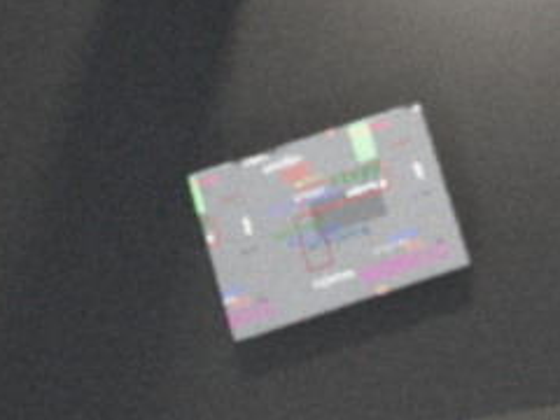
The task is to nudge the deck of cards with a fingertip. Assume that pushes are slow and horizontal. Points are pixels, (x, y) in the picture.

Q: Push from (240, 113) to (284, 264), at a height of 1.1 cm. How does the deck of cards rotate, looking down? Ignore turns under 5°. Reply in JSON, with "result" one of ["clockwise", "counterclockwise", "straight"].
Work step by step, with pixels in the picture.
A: In the picture, it goes mostly down.
The center of mass is at (333, 220).
The push's line passes left of the center of mass.
Pushing down, left of the center of mass, turns it counterclockwise.
Answer: {"result": "counterclockwise"}
